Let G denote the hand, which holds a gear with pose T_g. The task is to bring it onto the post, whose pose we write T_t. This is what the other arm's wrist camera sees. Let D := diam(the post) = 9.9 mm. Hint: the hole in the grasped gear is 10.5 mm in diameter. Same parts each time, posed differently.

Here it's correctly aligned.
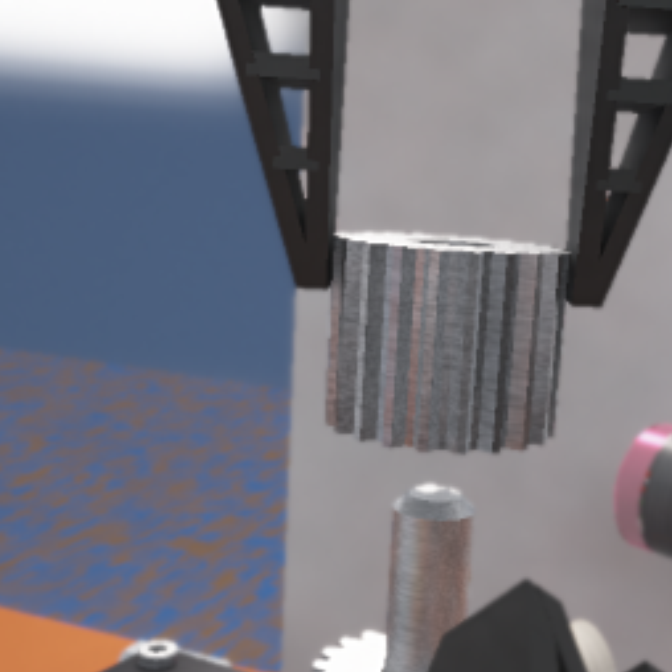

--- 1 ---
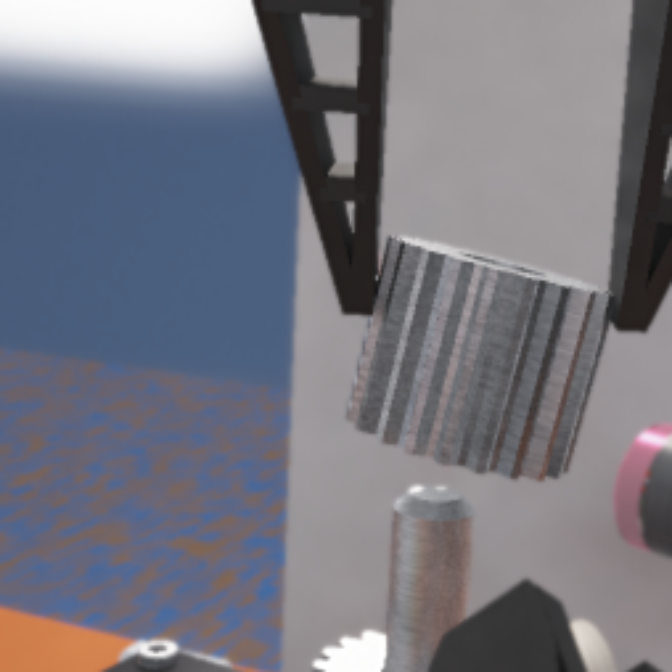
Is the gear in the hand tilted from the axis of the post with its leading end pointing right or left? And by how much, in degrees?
11 degrees left
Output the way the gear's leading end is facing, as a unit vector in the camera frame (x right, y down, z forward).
[-0.25, 0.95, 0.17]

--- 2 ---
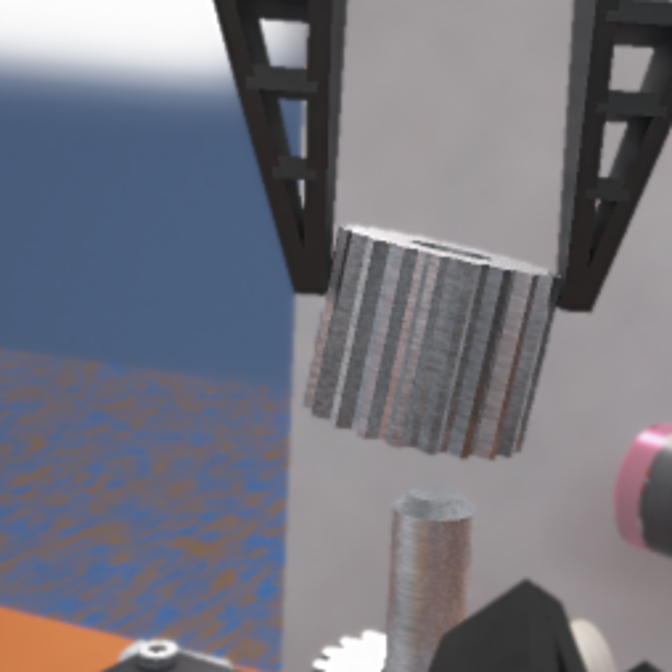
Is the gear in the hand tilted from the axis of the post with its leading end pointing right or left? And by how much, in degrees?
9 degrees left
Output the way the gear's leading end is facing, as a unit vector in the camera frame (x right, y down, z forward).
[-0.22, 0.96, 0.18]

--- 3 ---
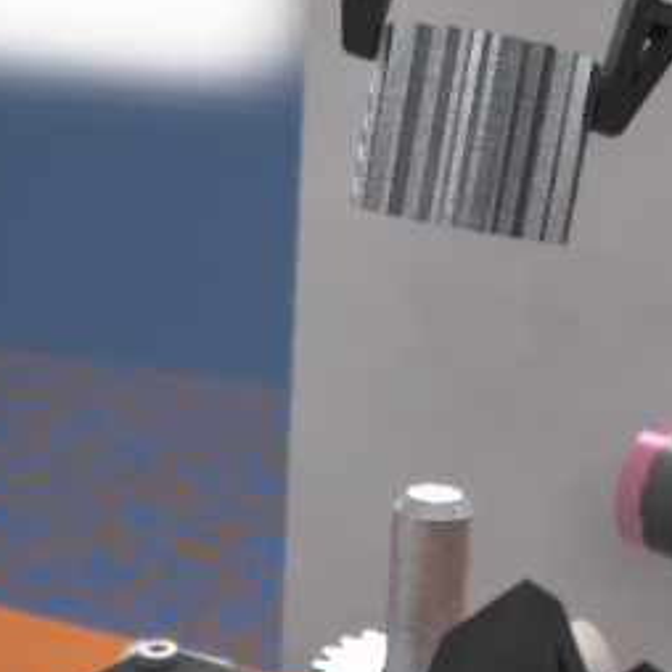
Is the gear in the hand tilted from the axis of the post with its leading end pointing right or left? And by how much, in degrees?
6 degrees left
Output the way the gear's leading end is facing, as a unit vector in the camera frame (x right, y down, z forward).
[-0.17, 0.97, 0.18]

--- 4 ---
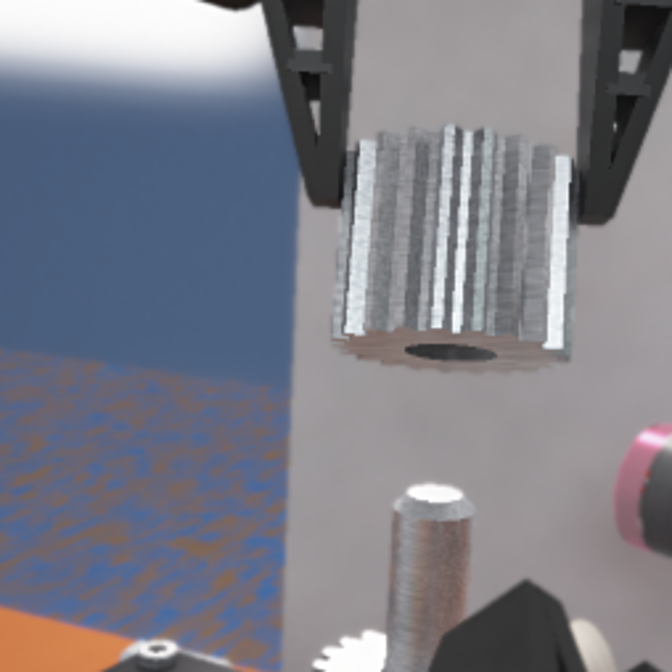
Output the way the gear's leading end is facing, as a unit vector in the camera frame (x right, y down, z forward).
[-0.06, 0.99, -0.15]
